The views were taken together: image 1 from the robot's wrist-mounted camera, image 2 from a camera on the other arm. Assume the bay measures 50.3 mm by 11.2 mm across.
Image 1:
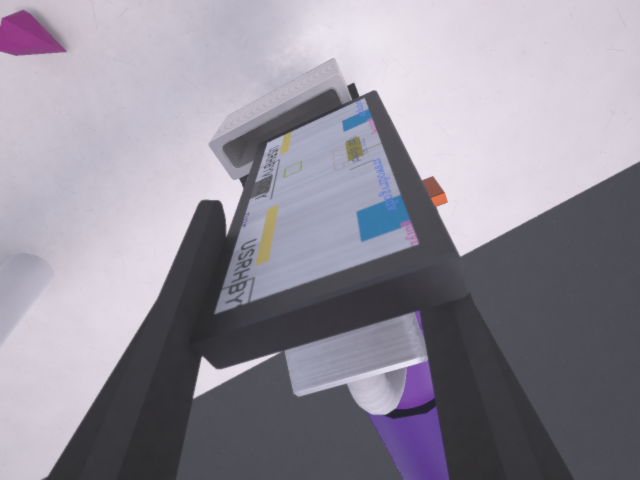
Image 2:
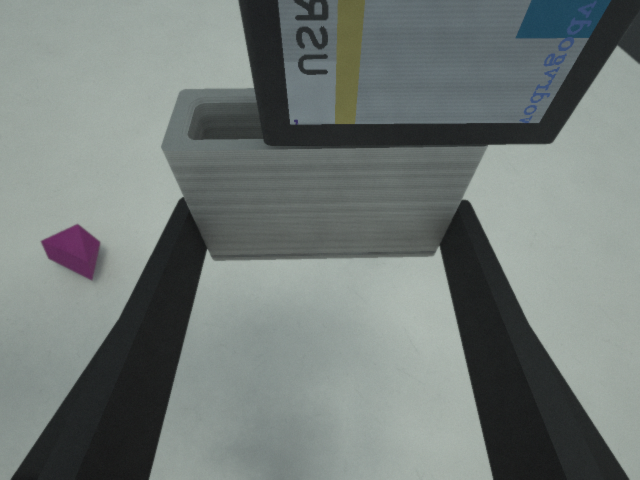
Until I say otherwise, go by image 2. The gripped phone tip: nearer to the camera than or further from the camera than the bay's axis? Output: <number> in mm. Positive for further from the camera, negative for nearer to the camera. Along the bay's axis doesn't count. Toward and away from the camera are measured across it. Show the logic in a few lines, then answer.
Image 2: tip at (404, 128), bay at (324, 115)
Image 1: tip at (319, 128), bay at (281, 131)
Let g be the gap along the axis, d the offset away from image 2's camera, and s the offset to the right in image 2
s ≈ 14.6 mm
In image 2 it looks -2.0 mm out along the axis: 0.81 g + 0.59 d - 0.07 s = -2.0
In image 1 it looks -4.8 mm out along the axis: 0.33 g - 0.8 d - 0.51 s = -4.8
Solving: g = 0.9 mm, d = -2.9 mm
=> -2.9
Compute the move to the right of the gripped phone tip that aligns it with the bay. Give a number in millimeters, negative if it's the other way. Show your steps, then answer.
Tip at (404, 128), bay at (324, 115)
Gap along the axis ≈ 1.0 mm
Pushed straight in, it lands at (403, 133)
Its miss has a component of 79.9 px to the right
Scale that way ≈ 5.47 px/mm
Offset = 79.9 / 5.47 = 14.6 mm
=> -14.6
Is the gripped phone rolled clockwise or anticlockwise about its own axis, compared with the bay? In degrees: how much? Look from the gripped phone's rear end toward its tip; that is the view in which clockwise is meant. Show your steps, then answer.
Across its tip, its midline runs from (269, 129) to (540, 127)
Matched to the bay, that would run from (269, 132) to (539, 124)
So it's rolled about 2° clockwise
=> 2° clockwise
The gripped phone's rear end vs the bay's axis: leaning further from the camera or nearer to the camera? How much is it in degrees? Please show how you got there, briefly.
Tip at (404, 128)
20 mm back along its center line: (431, 4)
If it were straight, that would be at (433, 3)
The difference has a component of 0.9 px nearer to the camera
At about 3.37 px/mm, that's 0.9 / 3.37 = 0.3 mm
Its rear end leans asin(0.3 / 20) = 1° that way, so its tip points further from the camera
=> 1° nearer
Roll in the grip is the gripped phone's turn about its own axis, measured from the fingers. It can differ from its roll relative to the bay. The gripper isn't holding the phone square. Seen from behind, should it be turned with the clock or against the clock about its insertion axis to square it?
It should be turned with the clock.
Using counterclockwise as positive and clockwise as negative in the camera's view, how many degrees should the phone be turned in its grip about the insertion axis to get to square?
-26°
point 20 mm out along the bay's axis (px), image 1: (277, 150)
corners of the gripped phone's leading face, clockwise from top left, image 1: (260, 143), (375, 90), (382, 112), (270, 162)
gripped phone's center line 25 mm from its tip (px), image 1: (320, 154)
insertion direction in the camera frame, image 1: [-0.01, -0.58, 0.82]
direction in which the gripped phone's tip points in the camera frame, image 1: [0.00, -0.59, 0.81]
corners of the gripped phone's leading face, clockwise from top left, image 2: (271, 113), (532, 112), (549, 144), (267, 146)
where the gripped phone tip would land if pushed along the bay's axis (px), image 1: (319, 128)
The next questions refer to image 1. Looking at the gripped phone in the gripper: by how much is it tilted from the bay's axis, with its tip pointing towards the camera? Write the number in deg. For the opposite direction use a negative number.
1
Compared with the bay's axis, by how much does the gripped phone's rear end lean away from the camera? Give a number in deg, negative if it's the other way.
1
